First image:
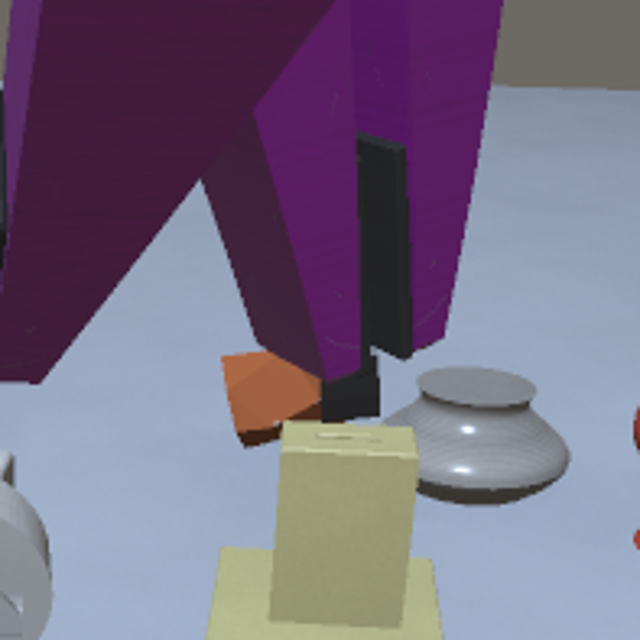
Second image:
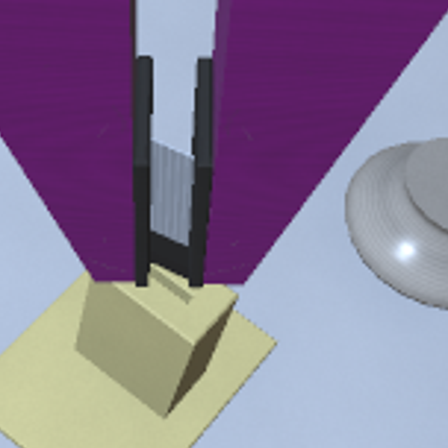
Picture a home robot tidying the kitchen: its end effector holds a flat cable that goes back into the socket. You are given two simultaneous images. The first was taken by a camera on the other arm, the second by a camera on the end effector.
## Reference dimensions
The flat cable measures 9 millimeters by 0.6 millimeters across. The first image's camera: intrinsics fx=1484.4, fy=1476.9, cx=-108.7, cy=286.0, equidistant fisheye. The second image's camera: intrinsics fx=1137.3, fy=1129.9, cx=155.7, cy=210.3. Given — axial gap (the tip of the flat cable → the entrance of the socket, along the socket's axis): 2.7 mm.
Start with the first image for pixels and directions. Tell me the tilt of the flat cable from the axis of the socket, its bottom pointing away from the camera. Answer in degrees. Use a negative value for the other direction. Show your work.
If it were straight, the flat cable would be seen about 71° from end-on
It's seen about 63° from end-on
Its rear end leans 71 - 63 = 8° toward the camera, so its bottom points away from the camera
=> 8
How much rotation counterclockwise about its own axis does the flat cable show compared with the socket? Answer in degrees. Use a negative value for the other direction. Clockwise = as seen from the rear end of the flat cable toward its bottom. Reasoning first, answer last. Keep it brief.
Across its bottom, its midline runs from [321, 422] to [379, 415]
Matched to the socket, that would run from [321, 420] to [380, 417]
So it's rolled about 9° counterclockwise
=> 9
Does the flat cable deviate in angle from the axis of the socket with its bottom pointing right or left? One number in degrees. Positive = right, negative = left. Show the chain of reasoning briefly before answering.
Bottom at [350, 418]
10 mm back along its center line: [348, 358]
If it were straight, that would be at [355, 355]
The difference has a component of 6.0 px left
At about 6.7 px/mm, that's 6.0 / 6.7 = 0.9 mm
Its rear end leans asin(0.9 / 10) = 5° that way, so its bottom points right
=> 5
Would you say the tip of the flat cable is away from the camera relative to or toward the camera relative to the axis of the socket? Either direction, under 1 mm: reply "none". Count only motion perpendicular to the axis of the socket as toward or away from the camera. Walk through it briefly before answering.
The first image: bottom at [350, 418], socket at [349, 436]
The second image: bottom at [170, 270], socket at [166, 280]
Let g be the gap along the axis, d the offset away from the first image's camera, and s the offset to the right in the first image
s ≈ 0.0 mm
In the first image it looks 2.7 mm out along the axis: 0.94 g + 0.34 d = 2.7
In the second image it looks 1.8 mm out along the axis: 0.53 g + 0.77 d - 0.35 s = 1.8
Solving: g = 2.7 mm, d = 0.5 mm
=> none
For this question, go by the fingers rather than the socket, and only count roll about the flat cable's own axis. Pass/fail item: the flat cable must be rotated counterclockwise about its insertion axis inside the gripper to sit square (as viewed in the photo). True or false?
True
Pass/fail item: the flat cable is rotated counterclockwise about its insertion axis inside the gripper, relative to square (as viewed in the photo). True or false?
False
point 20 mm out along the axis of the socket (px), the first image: [358, 308]
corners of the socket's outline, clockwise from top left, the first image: [317, 433], [381, 436], [382, 440], [317, 437]
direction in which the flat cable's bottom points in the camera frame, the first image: [0.15, 0.93, 0.34]
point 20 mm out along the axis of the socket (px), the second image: [189, 211]
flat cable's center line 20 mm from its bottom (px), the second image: [173, 202]
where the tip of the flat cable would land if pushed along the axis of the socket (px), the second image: [167, 278]
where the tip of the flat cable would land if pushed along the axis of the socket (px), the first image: [349, 435]
